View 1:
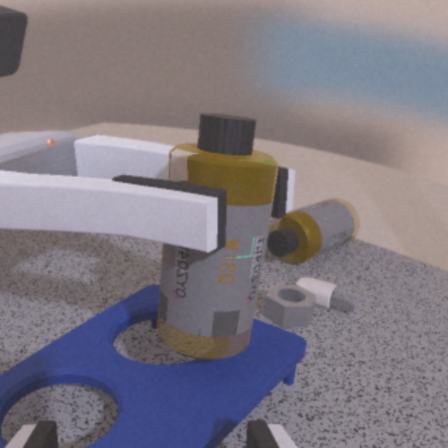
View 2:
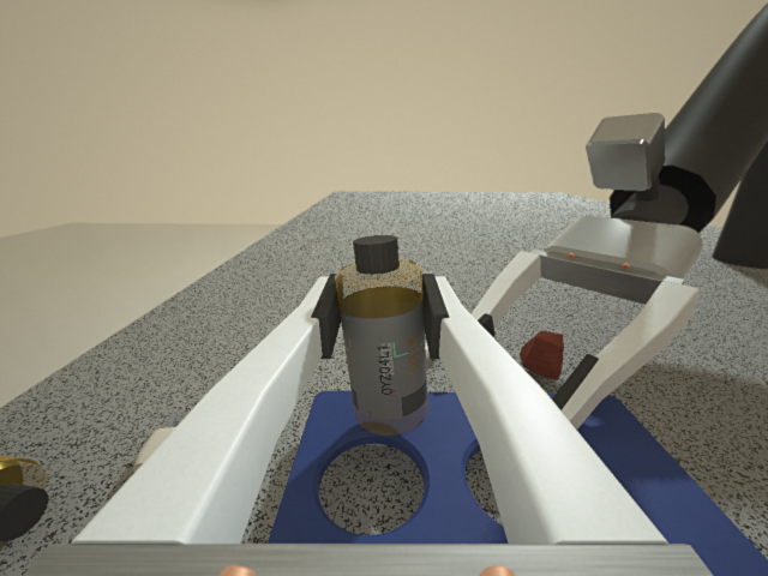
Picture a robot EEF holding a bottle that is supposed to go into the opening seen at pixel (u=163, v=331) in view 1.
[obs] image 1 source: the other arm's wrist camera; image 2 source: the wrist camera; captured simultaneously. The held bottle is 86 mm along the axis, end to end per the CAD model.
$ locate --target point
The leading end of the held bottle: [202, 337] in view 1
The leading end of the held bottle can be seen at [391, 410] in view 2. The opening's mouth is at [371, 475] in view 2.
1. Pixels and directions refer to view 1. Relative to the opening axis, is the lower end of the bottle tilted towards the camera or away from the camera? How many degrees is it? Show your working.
If it were straight, the bottle would be seen about 57° from end-on
It's seen about 60° from end-on
Its back end leans 60 - 57 = 3° away from the camera, so its lower end points towards the camera
So: towards, 3°
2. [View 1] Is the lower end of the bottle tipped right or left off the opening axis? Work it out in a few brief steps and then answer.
Lower end at [202, 337]
50 mm back along its center line: [217, 216]
If it were straight, that would be at [205, 217]
The difference has a component of 12.1 px right
At about 2.91 px/mm, that's 12.1 / 2.91 = 4.2 mm
Its back end leans asin(4.2 / 50) = 5° that way, so its lower end points left
So: left
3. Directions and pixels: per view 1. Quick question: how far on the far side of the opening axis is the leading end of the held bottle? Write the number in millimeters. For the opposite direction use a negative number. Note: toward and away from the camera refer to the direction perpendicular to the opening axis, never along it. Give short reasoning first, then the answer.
View 1: lower end at [202, 337], opening at [163, 331]
View 2: lower end at [391, 410], opening at [371, 475]
Let g be the gap along the axis, d the offset away from view 1's camera, and s the offset to the right in view 1
s ≈ 16.2 mm
In view 1 it looks -2.7 mm out along the axis: 0.85 g + 0.53 d - 0.02 s = -2.7
In view 2 it looks 10.4 mm across the axis (right is positive): -0.84 d - 0.54 s = 10.4
Solving: g = 11.4 mm, d = -22.8 mm
So: -22.8
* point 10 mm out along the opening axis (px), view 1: [163, 312]
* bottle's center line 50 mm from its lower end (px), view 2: [382, 319]
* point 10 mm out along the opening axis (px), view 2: [371, 458]
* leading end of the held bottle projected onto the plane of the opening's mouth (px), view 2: [391, 428]
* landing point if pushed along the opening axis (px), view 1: [202, 361]
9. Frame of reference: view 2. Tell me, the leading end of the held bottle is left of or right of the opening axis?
right
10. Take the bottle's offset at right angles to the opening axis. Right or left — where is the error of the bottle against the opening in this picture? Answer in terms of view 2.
Right
